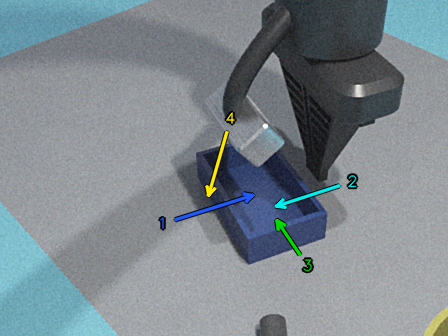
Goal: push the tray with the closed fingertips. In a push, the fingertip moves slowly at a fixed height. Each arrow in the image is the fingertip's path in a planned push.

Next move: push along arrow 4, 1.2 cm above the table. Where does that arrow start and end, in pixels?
From [226, 132] to [208, 195]

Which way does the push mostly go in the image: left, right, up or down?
down

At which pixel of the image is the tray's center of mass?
[258, 197]

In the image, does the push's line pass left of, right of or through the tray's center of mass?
Left of it

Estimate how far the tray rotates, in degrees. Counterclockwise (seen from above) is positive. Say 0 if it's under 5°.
34
